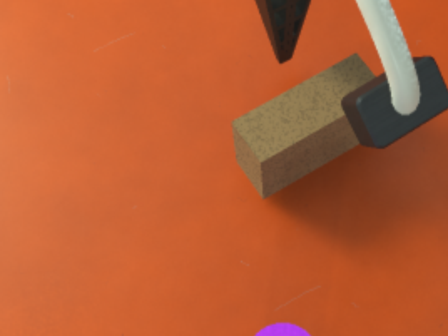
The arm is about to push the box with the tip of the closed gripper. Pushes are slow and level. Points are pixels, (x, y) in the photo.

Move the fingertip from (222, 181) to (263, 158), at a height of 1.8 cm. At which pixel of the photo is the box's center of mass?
(308, 127)

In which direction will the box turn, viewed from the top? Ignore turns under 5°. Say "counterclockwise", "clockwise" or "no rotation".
no rotation
